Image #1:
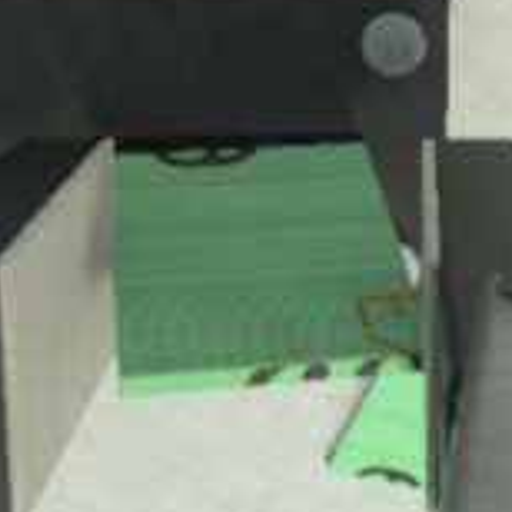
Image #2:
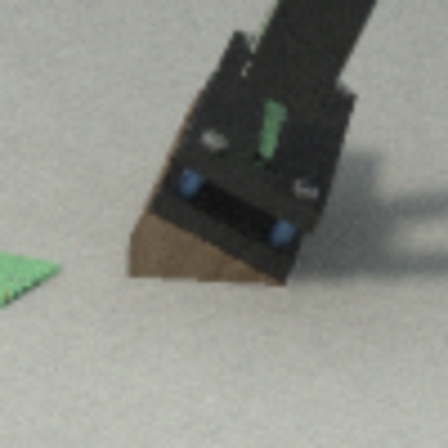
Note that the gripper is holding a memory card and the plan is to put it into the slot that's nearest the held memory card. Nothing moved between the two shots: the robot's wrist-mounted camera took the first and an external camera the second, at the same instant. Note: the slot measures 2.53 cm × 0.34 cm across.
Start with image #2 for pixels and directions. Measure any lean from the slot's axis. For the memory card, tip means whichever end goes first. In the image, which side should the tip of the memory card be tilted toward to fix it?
Left
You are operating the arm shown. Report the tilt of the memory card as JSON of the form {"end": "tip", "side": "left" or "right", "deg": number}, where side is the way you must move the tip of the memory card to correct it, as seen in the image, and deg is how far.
{"end": "tip", "side": "left", "deg": 18.8}
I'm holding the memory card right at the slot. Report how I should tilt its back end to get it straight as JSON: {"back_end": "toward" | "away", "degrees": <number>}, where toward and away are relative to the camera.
{"back_end": "away", "degrees": 8.5}
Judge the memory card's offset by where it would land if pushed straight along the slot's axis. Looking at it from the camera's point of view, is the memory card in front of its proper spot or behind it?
front
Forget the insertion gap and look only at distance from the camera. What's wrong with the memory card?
Too close to the camera.
